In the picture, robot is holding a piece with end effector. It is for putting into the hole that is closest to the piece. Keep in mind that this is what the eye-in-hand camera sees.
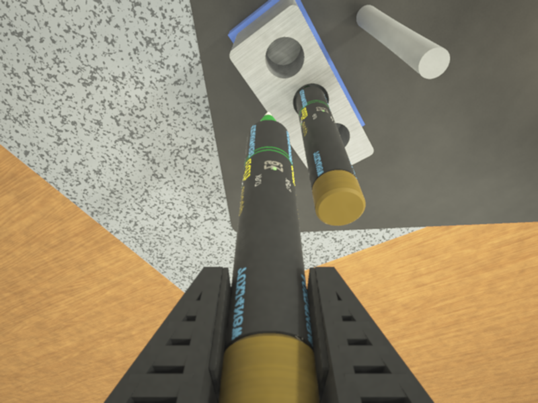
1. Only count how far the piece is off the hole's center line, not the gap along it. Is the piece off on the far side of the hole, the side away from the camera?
Yes
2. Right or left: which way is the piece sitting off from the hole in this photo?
left
